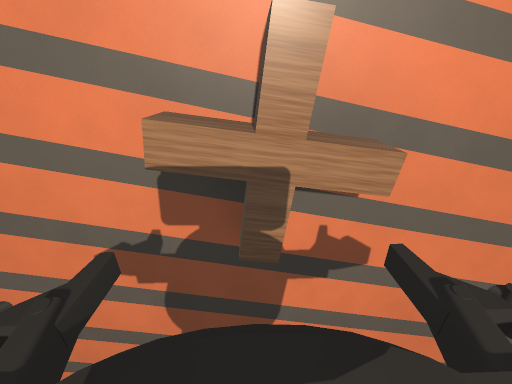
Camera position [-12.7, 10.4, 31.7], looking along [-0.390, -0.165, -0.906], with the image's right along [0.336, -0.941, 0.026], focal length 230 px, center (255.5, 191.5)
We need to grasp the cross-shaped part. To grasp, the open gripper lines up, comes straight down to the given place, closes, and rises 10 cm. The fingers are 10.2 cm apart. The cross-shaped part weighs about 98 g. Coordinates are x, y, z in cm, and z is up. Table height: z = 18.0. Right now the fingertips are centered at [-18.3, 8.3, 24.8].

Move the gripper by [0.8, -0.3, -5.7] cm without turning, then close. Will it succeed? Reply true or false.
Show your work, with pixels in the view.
Open fingertips: [174, 186] and [346, 182]
Their height above the table: 1.2 cm
Way in: a finger hits the cross-shaped part at [363, 187].
Answer: false
